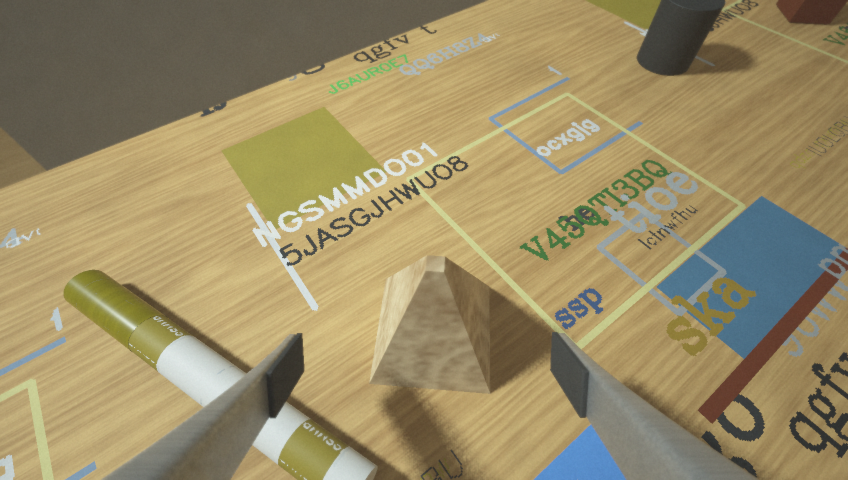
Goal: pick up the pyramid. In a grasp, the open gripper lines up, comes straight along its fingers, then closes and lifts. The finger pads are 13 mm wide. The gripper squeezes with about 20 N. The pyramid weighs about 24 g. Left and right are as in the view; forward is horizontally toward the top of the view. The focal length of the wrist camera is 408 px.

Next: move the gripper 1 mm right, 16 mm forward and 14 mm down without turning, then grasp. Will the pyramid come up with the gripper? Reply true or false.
true

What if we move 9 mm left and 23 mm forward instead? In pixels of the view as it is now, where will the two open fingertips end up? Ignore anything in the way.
(290, 286) and (513, 285)
